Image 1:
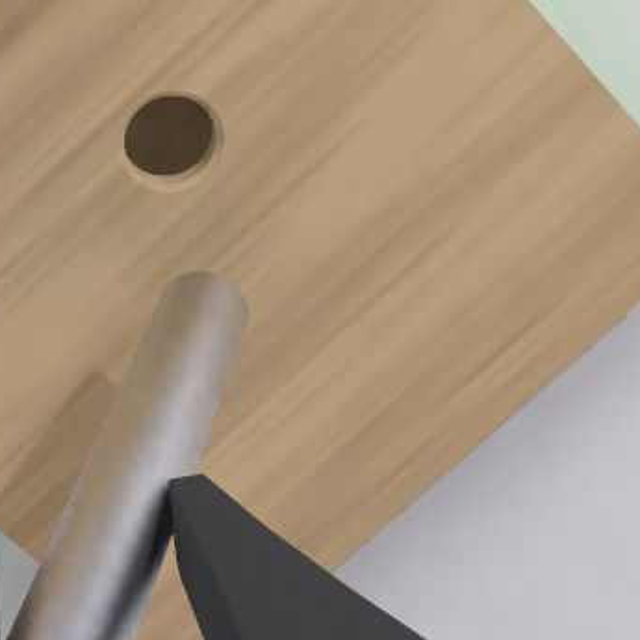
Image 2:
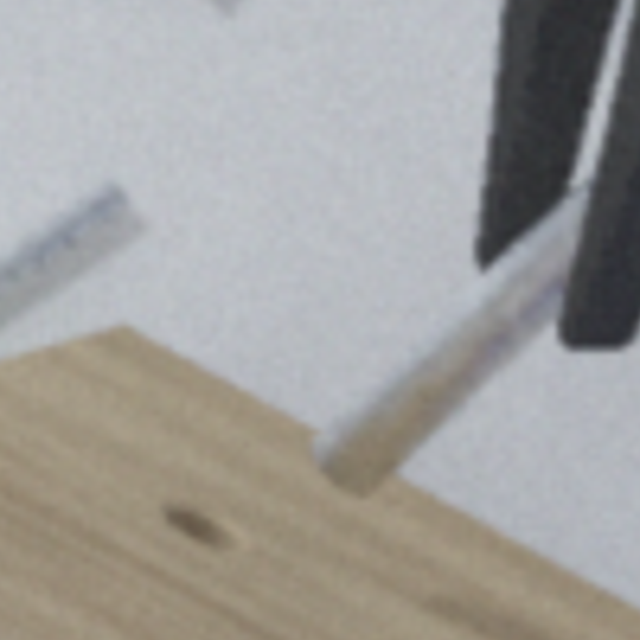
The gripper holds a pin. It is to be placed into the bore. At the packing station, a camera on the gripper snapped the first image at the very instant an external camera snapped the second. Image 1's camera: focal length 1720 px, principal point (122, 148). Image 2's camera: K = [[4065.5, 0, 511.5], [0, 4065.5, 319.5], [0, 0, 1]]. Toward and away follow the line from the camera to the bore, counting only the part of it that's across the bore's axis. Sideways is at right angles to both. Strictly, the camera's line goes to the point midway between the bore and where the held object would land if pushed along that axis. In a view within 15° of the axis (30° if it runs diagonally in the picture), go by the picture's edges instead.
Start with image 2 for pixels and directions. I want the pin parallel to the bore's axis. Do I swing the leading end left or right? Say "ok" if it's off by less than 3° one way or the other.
right

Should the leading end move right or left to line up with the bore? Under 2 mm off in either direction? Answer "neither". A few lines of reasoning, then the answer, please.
Leading end at (343, 466), bore at (206, 526)
Gap along the axis ≈ 10.5 mm
Pushed straight in, it lands at (307, 544)
Its miss has a component of 99.8 px right
Scale that way ≈ 8.66 px/mm
Offset = 99.8 / 8.66 = 11.5 mm
Final answer: left

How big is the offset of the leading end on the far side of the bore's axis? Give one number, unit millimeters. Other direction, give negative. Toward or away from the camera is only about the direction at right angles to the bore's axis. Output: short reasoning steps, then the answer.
Image 2: leading end at (343, 466), bore at (206, 526)
Image 1: leading end at (204, 310), bore at (171, 142)
Let g be the gap along the axis, d the offset away from image 2's camera, and s the offset to the right in image 2
s ≈ 11.5 mm
In image 2 it looks 12.8 mm out along the axis: 0.95 g + 0.32 d = 12.8
In image 1 it looks 16.9 mm out along the axis: 0.37 g + 0.76 d + 0.53 s = 16.9
Solving: g = 10.4 mm, d = 9.2 mm
Final answer: 9.2

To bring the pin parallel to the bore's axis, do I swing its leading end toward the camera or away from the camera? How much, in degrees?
toward, 16°

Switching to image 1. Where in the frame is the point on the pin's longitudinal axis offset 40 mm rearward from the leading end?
(97, 574)

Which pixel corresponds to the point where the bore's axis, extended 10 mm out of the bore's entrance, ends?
(187, 176)

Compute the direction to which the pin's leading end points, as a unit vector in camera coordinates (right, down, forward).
[0.26, -0.46, 0.85]

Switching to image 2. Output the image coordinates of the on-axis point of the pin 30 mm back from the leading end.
(509, 308)

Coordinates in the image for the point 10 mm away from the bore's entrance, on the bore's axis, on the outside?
(240, 450)

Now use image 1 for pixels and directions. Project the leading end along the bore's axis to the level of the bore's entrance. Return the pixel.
(187, 268)

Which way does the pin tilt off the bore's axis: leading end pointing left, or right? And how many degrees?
right, 24°

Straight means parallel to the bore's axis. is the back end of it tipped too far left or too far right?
left
